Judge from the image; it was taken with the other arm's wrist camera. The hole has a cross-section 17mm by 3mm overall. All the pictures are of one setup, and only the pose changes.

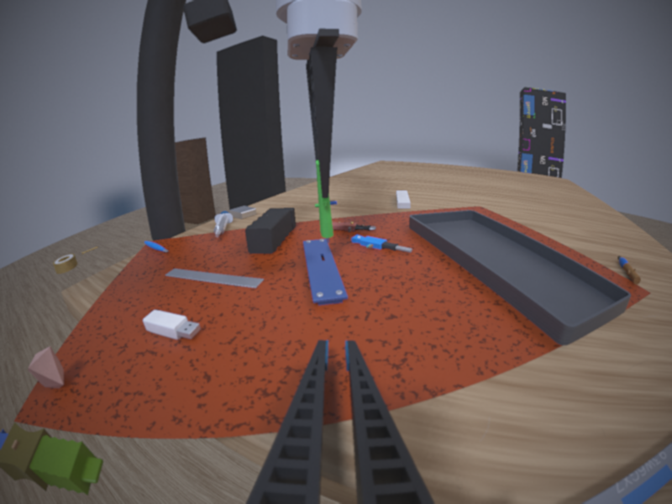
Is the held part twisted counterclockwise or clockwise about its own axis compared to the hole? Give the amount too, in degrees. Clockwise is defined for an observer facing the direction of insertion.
0°
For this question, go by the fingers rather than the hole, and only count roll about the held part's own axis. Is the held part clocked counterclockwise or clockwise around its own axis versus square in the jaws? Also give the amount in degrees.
0°
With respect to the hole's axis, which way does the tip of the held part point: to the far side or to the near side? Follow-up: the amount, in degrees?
Far side, 9°
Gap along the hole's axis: 17.8 mm

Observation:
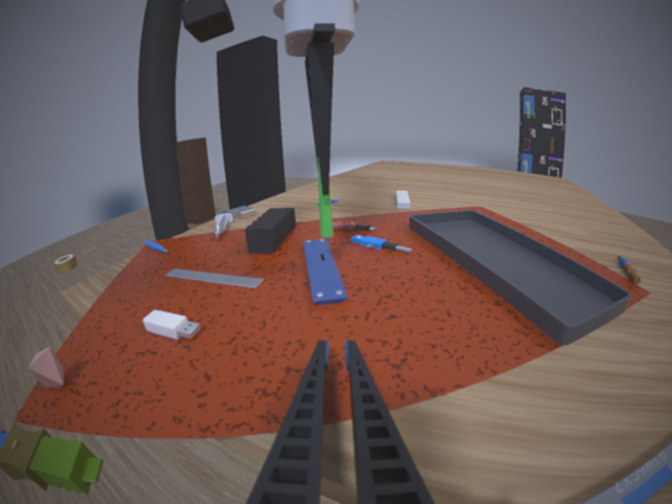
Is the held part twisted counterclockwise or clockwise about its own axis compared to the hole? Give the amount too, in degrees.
Clockwise, 1°
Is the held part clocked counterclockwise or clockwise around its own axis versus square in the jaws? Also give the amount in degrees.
0°
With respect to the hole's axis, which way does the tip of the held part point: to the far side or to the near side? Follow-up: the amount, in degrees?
0°
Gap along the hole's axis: 20.3 mm

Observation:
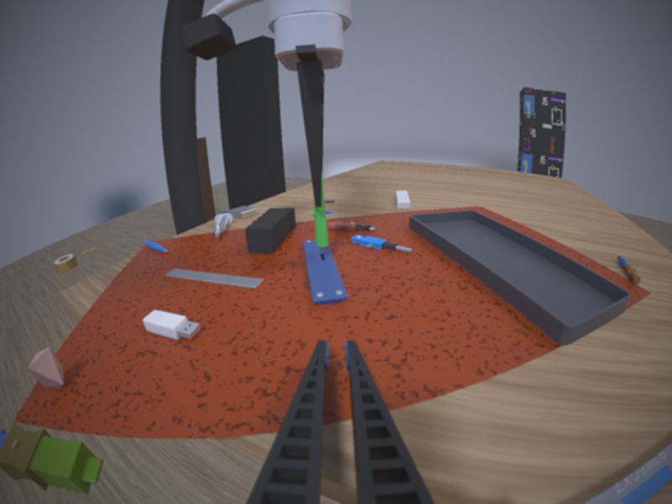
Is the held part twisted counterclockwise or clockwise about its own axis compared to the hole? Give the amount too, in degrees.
0°
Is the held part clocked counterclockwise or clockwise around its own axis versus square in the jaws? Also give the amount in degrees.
Counterclockwise, 9°
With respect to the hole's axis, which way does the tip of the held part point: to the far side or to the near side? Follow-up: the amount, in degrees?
0°
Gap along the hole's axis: 8.2 mm

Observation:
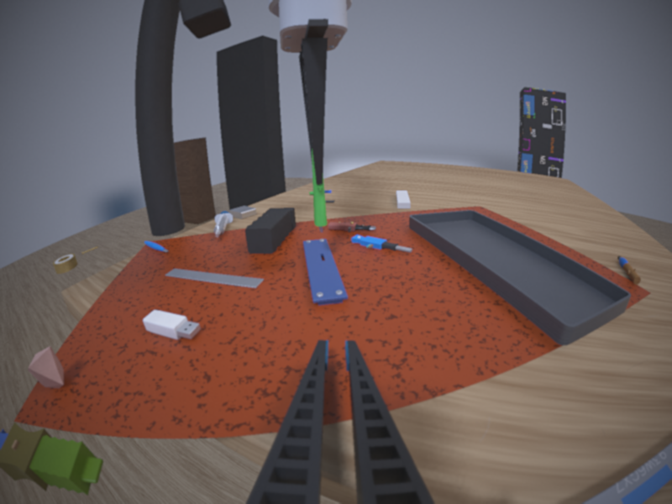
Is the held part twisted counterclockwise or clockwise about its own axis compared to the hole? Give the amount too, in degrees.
0°
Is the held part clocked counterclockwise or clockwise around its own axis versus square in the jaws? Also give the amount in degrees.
0°
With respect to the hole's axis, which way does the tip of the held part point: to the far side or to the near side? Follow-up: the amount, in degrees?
0°
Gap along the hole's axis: 27.3 mm

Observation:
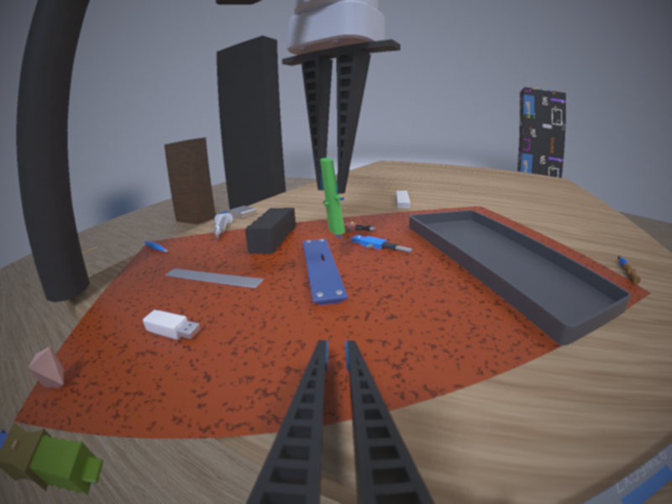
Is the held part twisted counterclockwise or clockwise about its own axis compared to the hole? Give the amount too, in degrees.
Counterclockwise, 17°
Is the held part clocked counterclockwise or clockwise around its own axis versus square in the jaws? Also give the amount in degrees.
Clockwise, 25°
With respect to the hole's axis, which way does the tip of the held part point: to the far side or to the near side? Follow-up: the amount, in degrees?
Far side, 7°
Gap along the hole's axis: 19.2 mm

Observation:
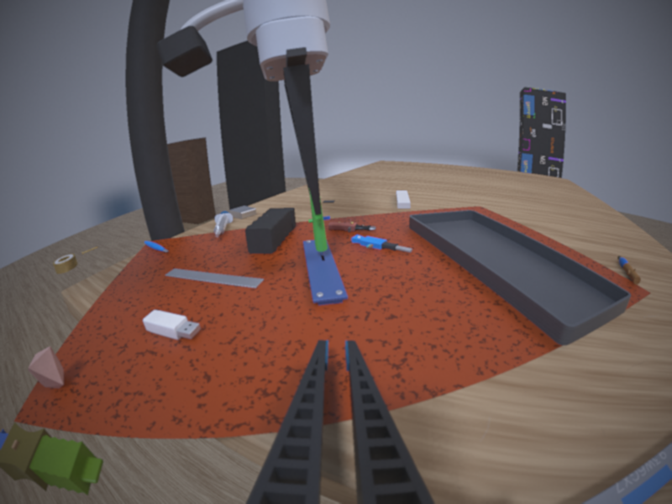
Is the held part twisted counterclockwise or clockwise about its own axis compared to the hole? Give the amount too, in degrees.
0°
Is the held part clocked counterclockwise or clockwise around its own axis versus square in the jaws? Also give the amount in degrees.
Clockwise, 1°
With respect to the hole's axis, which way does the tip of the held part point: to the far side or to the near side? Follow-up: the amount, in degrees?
Far side, 13°
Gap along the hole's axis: 4.6 mm
